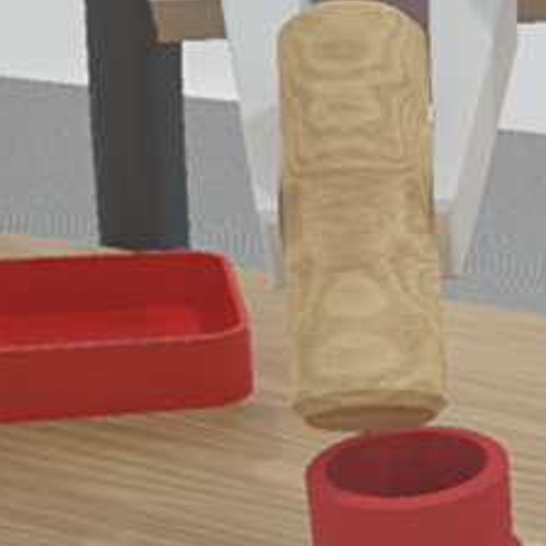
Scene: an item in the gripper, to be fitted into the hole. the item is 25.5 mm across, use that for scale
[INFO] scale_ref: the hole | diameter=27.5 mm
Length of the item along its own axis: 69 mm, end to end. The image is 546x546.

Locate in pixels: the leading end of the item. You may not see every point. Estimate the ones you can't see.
(371, 419)

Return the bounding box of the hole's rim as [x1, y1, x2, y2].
[324, 431, 488, 497]

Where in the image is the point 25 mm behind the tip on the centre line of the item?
(363, 272)

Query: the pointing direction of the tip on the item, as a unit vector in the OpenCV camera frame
[0.08, 0.98, -0.17]

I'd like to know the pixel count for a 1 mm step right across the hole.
6.0

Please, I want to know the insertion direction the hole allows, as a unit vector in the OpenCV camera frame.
[0.04, 0.92, 0.40]

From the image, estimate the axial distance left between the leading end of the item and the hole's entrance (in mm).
9

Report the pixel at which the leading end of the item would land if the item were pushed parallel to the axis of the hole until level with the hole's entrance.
(376, 467)

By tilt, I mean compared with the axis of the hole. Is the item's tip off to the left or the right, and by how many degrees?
The left, 2°

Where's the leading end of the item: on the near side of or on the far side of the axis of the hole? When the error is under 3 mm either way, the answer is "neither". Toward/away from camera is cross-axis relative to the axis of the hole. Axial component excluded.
neither

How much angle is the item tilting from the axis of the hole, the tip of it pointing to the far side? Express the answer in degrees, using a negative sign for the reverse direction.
-33

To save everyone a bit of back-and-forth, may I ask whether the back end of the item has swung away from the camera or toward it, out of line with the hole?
Away
